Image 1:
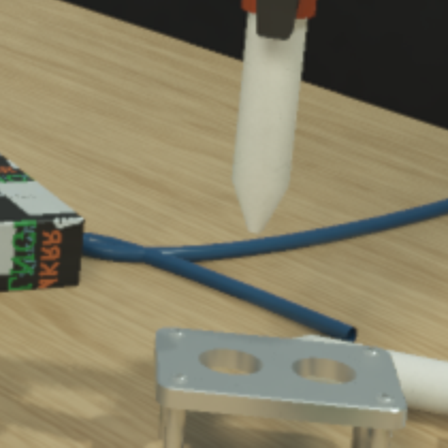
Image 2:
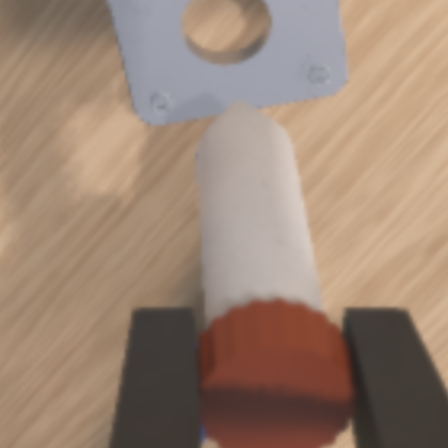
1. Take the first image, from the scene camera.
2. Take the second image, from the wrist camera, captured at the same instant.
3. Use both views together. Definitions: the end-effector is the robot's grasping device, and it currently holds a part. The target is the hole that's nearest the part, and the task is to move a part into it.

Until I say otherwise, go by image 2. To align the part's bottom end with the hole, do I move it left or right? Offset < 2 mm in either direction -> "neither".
neither
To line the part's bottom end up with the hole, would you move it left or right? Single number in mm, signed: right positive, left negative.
-0.4
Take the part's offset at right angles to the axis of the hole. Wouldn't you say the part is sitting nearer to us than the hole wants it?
Yes
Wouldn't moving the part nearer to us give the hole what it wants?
No
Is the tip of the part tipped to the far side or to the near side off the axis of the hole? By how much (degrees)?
0.0 degrees
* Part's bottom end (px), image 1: (255, 230)
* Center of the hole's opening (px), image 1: (230, 361)
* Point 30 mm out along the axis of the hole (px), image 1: (242, 249)
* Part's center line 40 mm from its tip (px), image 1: (271, 76)
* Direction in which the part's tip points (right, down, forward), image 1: [-0.08, 0.98, 0.19]
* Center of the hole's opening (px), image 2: (226, 25)
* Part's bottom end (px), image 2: (238, 110)
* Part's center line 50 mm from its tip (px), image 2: (265, 319)
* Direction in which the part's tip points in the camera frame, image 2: [0.00, -0.52, 0.85]
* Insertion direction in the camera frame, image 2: [0.00, -0.52, 0.85]
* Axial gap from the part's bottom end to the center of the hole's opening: 35.4 mm
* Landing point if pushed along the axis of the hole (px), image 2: (226, 11)
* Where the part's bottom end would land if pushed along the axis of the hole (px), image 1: (241, 363)
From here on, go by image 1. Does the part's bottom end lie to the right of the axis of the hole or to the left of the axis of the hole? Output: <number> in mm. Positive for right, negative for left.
+2.7
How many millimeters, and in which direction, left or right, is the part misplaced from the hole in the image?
2.7 mm, right
